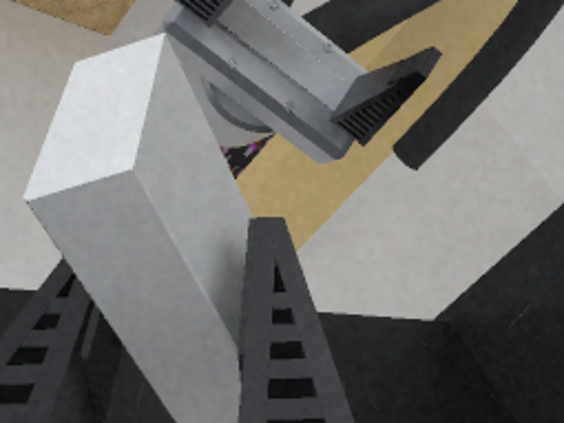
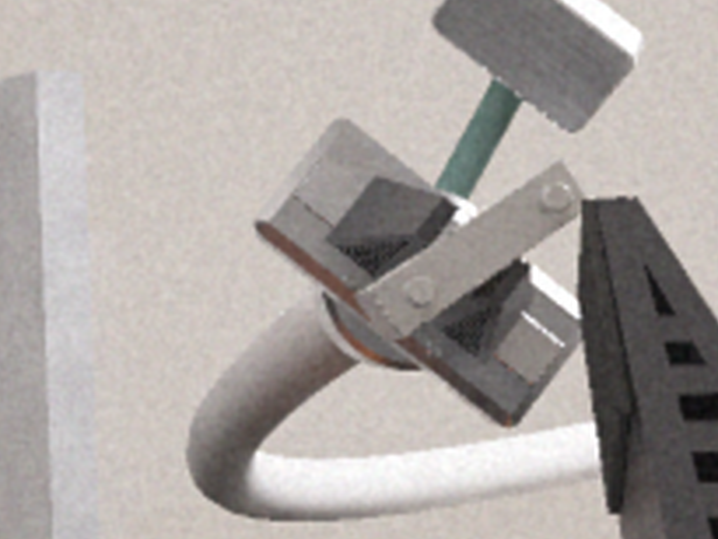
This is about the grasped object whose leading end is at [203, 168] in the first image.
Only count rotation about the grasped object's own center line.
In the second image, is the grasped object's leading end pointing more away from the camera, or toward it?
toward
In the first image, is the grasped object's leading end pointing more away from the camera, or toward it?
away
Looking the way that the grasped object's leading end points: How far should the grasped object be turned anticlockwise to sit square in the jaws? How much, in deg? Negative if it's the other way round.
-17
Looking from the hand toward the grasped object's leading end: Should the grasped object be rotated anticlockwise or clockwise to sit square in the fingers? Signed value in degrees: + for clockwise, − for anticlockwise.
17
